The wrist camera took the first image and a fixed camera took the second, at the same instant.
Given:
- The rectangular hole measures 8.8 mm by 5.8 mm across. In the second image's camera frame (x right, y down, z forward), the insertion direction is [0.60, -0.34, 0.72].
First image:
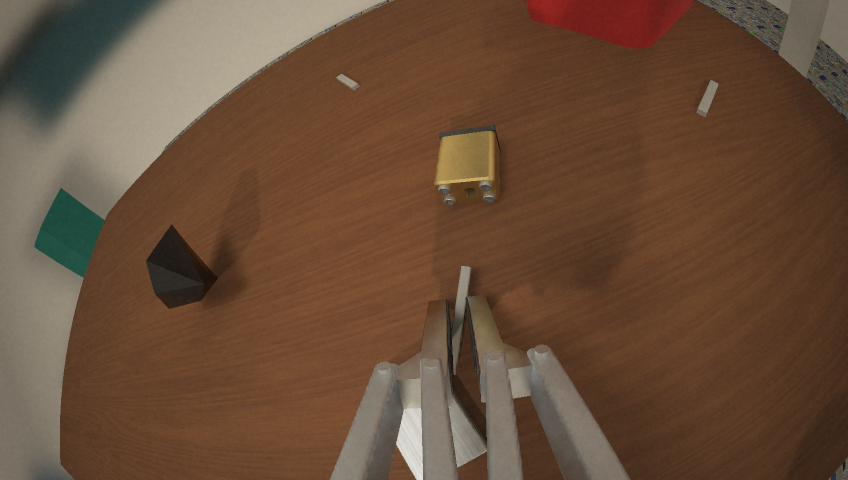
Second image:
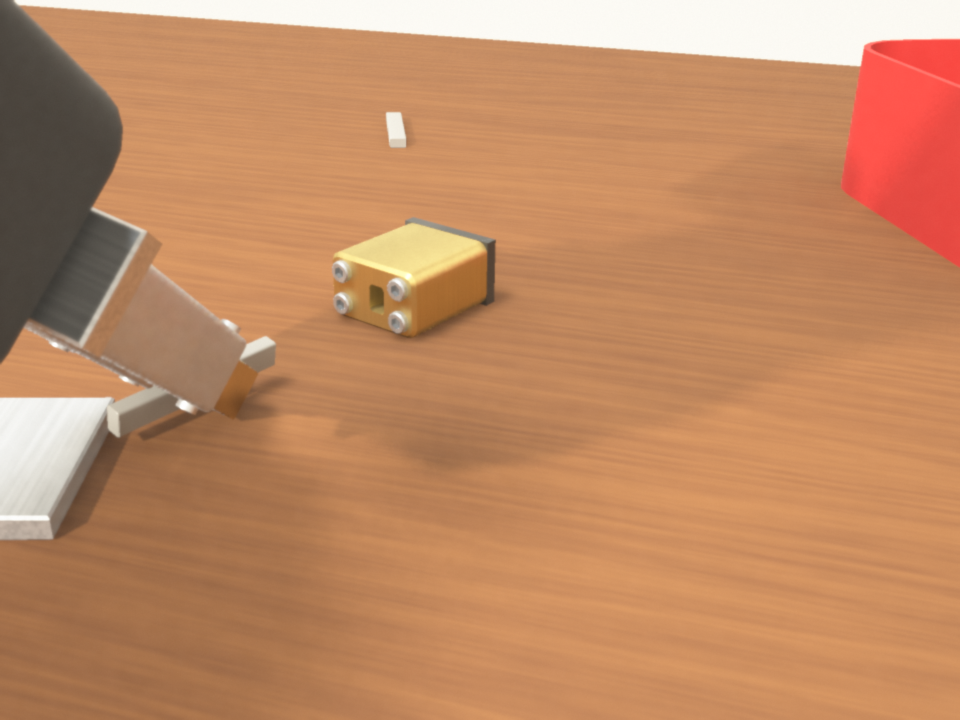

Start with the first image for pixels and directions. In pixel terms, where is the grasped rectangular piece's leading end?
[466, 269]
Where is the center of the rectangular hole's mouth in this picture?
[471, 193]
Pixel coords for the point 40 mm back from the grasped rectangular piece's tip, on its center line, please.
[453, 354]
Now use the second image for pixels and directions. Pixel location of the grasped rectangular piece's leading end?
[270, 350]
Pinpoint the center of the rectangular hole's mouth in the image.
[376, 299]
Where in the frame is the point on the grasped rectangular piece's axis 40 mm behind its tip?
[144, 407]
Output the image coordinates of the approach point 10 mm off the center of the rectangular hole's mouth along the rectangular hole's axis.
[353, 309]
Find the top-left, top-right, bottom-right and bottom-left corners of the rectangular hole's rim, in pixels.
[369, 283], [383, 288], [384, 315], [369, 310]
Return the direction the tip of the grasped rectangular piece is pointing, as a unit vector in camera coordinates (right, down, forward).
[0.64, -0.36, 0.68]
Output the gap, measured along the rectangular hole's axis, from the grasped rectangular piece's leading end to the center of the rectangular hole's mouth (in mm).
43.9 mm
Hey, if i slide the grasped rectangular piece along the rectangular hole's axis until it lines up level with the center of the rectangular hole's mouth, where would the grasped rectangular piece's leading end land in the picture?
[378, 300]
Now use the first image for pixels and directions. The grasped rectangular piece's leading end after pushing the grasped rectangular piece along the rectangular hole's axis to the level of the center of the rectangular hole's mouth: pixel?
[472, 193]
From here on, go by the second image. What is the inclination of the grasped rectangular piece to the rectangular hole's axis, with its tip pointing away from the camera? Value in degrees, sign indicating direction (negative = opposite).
-4
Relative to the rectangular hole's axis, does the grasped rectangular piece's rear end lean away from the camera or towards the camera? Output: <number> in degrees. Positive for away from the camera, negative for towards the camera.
+4
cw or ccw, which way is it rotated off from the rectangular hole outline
cw
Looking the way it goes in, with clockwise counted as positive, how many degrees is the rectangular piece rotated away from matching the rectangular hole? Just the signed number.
+12
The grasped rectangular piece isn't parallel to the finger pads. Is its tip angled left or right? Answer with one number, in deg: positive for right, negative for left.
+14
